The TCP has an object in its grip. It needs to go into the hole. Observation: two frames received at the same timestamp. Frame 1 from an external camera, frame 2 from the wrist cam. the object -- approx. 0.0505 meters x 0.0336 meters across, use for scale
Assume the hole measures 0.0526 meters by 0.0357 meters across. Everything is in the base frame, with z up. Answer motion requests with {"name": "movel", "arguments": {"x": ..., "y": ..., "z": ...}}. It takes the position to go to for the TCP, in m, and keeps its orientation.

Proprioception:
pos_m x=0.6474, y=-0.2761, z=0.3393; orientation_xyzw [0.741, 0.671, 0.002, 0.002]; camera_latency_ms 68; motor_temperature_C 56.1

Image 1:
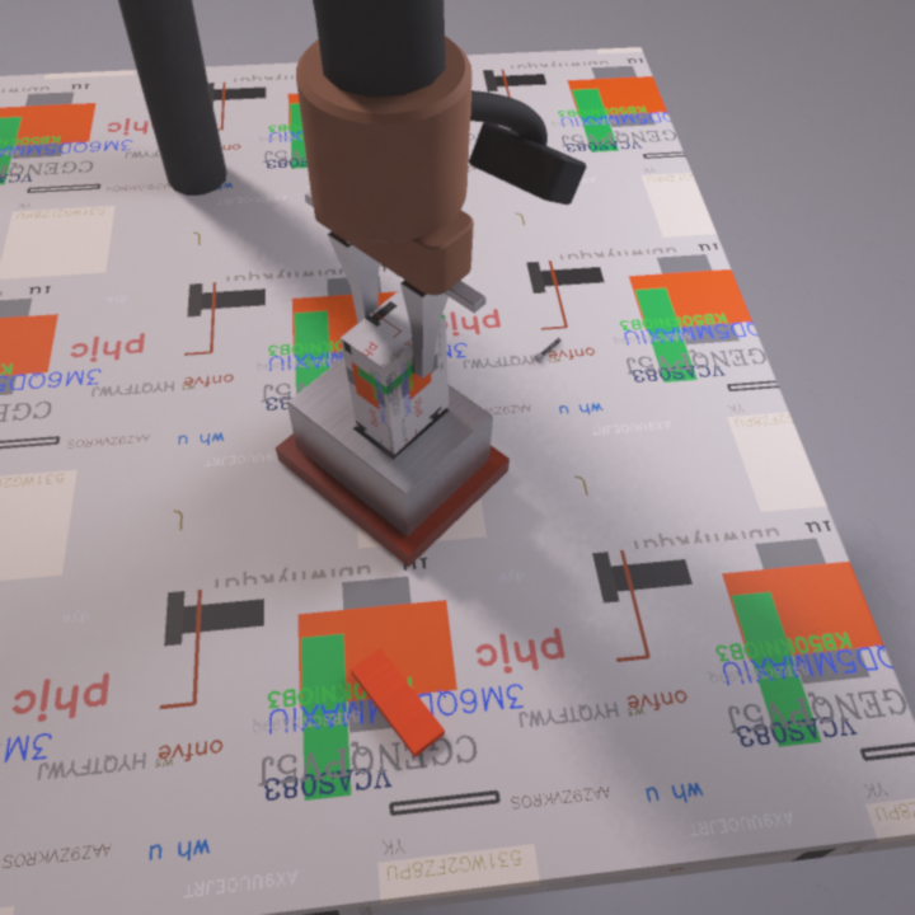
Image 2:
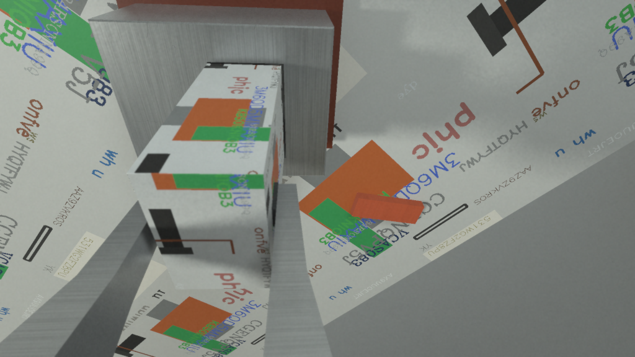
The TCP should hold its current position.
{"name": "movel", "arguments": {"x": 0.6474, "y": -0.2761, "z": 0.3393}}

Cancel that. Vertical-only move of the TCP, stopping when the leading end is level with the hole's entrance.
{"name": "movel", "arguments": {"x": 0.6474, "y": -0.2761, "z": 0.3362}}
